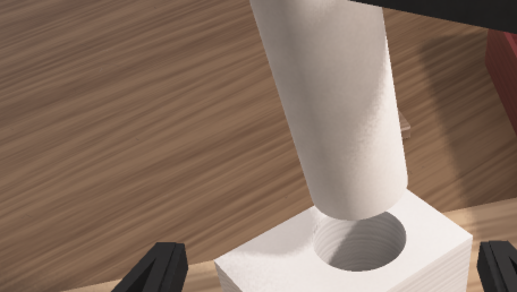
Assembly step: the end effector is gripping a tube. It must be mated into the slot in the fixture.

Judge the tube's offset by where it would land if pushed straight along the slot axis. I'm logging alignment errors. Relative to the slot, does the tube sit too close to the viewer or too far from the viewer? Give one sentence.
It sits too far from the viewer.
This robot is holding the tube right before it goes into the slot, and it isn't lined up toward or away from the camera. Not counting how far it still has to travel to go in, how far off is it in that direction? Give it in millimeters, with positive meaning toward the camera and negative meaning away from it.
-1 mm
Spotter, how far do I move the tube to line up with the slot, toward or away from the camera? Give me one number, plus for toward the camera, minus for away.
+1 mm
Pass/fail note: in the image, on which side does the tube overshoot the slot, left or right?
Right
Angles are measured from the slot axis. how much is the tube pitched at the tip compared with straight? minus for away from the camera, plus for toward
-3°
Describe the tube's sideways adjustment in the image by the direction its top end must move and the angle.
Right, 8°
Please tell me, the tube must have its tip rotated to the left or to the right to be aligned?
To the left.
